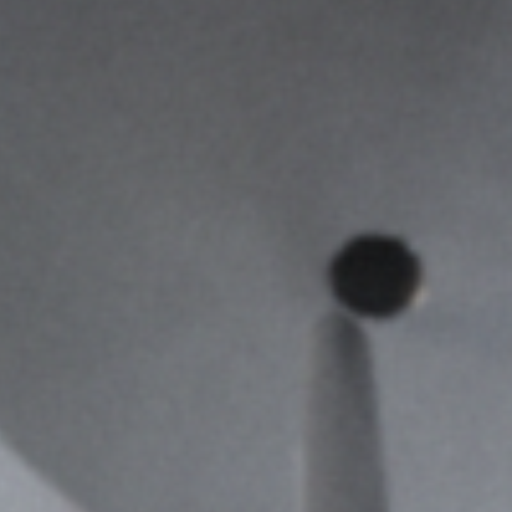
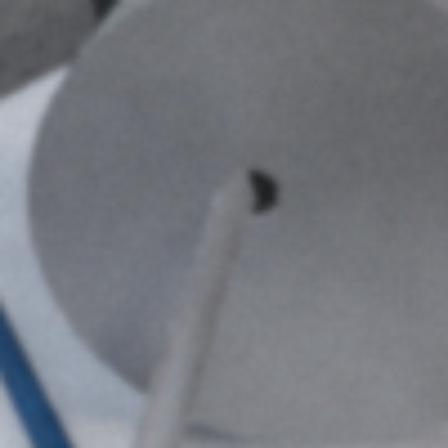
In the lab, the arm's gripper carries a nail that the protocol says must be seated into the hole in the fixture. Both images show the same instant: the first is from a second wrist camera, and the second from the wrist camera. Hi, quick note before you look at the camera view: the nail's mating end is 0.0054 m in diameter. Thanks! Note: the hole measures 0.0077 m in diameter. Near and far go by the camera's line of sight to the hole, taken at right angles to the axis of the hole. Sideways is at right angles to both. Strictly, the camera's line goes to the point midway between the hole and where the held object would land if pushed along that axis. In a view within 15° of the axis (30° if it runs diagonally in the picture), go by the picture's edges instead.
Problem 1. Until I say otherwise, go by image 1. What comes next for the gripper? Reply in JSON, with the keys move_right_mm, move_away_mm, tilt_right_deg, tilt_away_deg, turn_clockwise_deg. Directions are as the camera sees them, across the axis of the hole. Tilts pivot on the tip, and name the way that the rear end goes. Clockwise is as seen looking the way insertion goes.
{"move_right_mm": 3.7, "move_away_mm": -2.7, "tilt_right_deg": 0, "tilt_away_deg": 0, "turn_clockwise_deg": 0}
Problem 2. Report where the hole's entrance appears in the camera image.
(376, 278)
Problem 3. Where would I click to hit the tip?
(334, 312)
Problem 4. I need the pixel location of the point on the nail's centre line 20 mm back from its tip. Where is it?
(339, 412)
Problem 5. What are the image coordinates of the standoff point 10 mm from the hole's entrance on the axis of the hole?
(382, 321)
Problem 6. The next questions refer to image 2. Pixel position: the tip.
(245, 169)
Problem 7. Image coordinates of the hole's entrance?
(253, 194)
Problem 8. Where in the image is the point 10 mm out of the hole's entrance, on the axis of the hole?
(242, 229)
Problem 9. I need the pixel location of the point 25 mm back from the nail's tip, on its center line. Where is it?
(214, 261)
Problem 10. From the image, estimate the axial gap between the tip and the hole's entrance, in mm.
0.2 mm
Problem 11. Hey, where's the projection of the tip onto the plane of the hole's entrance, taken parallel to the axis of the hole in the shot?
(245, 168)
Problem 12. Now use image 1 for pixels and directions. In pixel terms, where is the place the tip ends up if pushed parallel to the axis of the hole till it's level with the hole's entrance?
(334, 311)
